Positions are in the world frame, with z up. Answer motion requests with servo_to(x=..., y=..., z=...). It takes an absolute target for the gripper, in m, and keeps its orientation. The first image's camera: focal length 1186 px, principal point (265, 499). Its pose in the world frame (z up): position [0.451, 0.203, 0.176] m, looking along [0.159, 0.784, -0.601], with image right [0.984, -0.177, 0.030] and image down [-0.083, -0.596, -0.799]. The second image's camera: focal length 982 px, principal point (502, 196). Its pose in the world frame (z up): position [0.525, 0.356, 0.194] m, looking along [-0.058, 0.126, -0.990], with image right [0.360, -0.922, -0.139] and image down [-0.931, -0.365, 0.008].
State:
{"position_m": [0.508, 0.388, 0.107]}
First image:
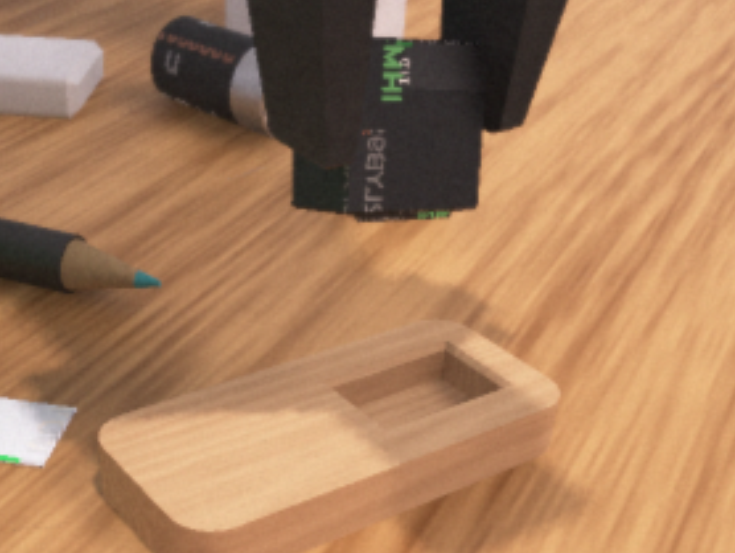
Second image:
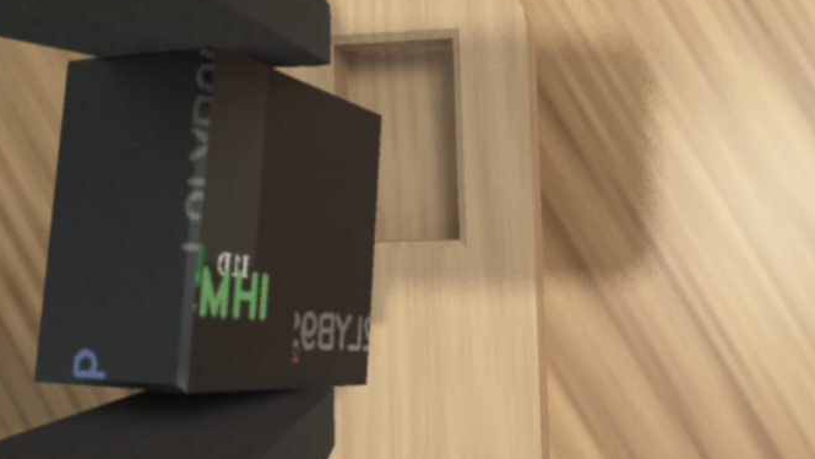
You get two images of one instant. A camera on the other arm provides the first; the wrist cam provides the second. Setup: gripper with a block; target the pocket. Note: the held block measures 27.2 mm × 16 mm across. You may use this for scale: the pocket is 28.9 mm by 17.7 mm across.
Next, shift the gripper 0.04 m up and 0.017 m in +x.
servo_to(x=0.525, y=0.388, z=0.147)
